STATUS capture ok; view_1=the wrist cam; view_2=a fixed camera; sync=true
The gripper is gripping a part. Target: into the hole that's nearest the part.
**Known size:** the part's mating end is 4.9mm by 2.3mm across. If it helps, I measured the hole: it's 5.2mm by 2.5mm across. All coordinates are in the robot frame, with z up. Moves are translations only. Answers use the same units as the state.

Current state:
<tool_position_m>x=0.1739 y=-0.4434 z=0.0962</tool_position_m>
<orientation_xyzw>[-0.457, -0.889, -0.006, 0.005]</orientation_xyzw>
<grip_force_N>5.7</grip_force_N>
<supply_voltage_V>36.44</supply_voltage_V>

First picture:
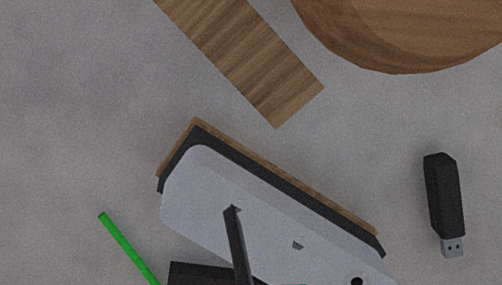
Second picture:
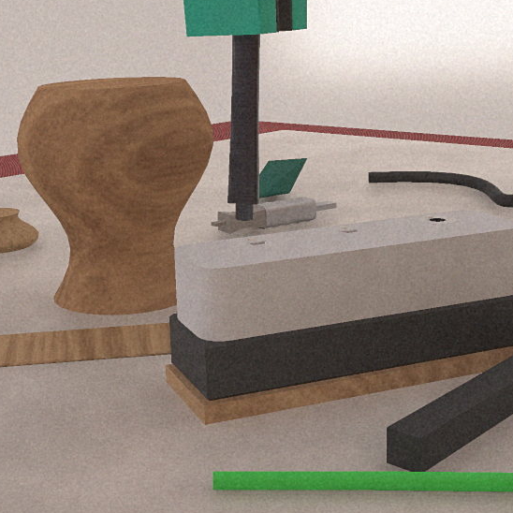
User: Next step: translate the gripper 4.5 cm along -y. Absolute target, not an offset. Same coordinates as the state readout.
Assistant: x=0.1739 y=-0.4884 z=0.0962
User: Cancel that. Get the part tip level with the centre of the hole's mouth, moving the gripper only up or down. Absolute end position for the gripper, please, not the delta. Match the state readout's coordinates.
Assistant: x=0.1739 y=-0.4434 z=0.0896
